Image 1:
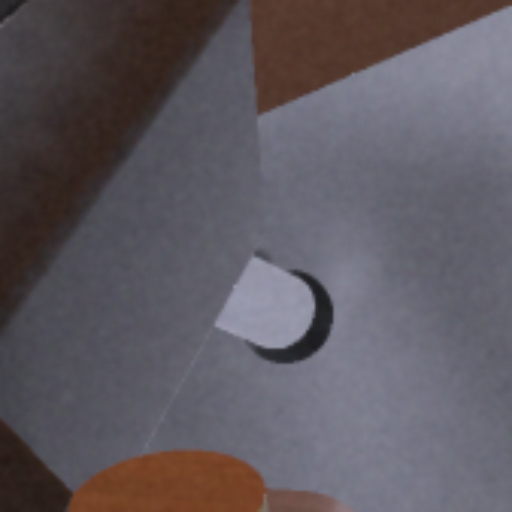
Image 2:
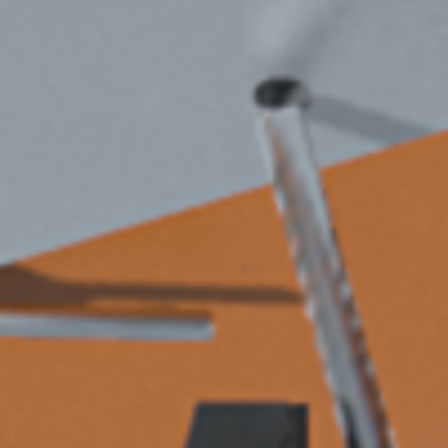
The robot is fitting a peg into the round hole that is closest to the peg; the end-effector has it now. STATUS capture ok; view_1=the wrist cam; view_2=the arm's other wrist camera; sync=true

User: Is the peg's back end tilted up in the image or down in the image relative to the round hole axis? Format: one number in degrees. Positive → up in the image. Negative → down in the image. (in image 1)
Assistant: 12.7
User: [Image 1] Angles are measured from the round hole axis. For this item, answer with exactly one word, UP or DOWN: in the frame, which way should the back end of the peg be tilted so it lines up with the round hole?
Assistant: DOWN
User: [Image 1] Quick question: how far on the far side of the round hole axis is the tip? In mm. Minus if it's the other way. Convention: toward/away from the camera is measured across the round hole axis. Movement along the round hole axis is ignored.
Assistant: -0.4
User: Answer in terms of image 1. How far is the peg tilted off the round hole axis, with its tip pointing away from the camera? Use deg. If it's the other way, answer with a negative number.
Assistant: -15.3
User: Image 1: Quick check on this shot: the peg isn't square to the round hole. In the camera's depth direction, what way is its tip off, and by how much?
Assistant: Toward the camera, 15.3°
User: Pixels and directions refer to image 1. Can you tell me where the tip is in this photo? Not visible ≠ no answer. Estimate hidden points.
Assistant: (284, 314)
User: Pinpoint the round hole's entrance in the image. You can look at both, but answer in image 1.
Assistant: (286, 316)
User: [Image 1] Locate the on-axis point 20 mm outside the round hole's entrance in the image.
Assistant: (161, 311)
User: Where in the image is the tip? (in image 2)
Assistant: (278, 114)
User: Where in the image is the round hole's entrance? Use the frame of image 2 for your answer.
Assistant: (283, 96)
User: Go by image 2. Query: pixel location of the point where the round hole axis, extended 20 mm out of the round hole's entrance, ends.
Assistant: (277, 300)
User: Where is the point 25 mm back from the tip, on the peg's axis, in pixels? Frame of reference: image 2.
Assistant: (353, 389)
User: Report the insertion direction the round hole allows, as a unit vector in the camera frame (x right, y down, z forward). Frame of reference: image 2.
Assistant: [0.00, -0.91, 0.41]
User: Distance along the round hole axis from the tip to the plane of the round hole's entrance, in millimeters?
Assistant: 1.8 mm
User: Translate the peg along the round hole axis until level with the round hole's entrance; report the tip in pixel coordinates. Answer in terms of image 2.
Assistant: (278, 97)
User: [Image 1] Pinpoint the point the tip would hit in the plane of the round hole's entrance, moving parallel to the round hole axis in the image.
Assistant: (293, 314)
